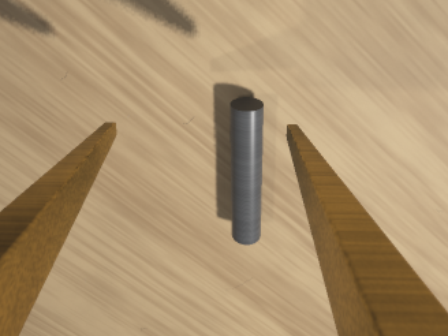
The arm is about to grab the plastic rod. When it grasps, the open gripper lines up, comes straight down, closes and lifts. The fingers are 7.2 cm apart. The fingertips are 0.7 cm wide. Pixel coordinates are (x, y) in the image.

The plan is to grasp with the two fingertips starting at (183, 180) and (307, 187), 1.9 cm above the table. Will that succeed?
No.
